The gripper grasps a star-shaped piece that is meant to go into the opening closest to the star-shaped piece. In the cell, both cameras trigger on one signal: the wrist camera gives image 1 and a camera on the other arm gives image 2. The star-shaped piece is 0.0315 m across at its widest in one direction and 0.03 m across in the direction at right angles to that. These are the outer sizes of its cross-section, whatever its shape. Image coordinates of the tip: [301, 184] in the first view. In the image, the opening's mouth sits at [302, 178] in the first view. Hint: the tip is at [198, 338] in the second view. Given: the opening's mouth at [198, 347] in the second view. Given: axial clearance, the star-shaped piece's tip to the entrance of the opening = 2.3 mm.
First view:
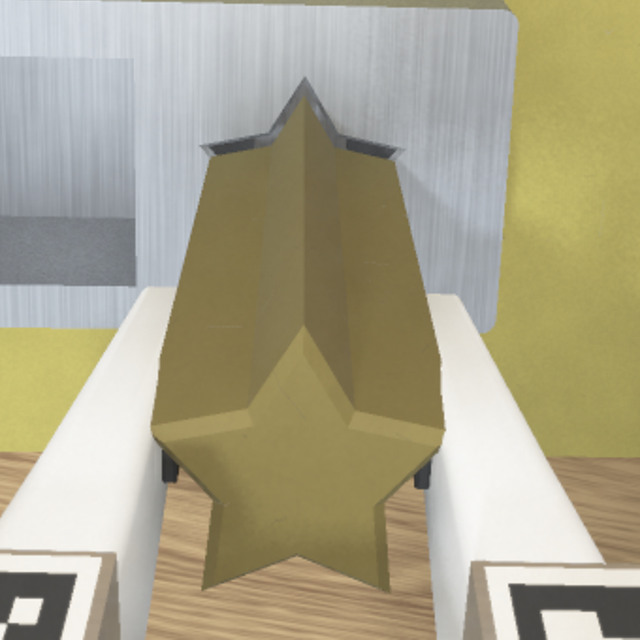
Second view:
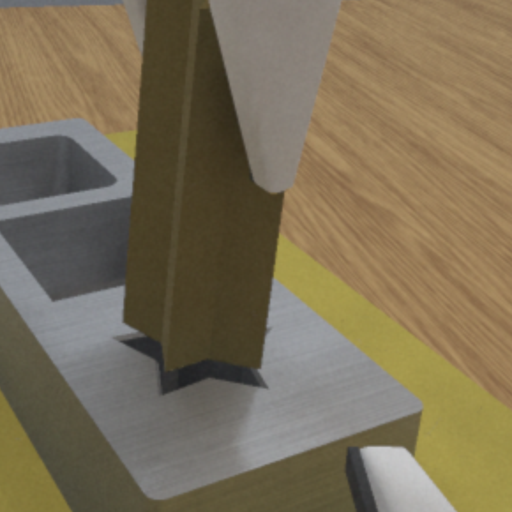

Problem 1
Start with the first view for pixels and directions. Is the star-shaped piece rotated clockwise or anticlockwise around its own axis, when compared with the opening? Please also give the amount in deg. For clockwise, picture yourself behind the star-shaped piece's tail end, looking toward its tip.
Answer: 0°

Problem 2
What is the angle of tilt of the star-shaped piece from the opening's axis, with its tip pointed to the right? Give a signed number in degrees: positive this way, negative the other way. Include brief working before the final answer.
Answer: Tip at [301, 184]
50 mm back along its center line: [300, 344]
If it were straight, that would be at [304, 359]
The difference has a component of 3.6 px to the left
At about 8.07 px/mm, that's 3.6 / 8.07 = 0.4 mm
Its tail end leans asin(0.4 / 50) = 0° that way
=> 0

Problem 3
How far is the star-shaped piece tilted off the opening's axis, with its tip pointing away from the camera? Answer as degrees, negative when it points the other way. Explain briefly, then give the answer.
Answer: Tip at [301, 184]
50 mm back along its center line: [300, 344]
If it were straight, that would be at [304, 359]
The difference has a component of 15.0 px nearer to the camera
At about 7.18 px/mm, that's 15.0 / 7.18 = 2.1 mm
Its tail end leans asin(2.1 / 50) = 2° that way, so its tip points further from the camera
=> 2
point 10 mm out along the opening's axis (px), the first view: [302, 204]
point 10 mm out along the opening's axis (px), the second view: [201, 307]
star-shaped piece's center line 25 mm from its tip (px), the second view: [210, 231]
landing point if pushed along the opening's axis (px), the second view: [198, 347]
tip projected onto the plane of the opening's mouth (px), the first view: [301, 178]

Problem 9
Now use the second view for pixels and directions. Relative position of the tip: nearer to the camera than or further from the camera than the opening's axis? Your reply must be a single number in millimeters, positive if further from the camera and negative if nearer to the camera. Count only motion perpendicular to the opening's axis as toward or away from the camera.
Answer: 0.1
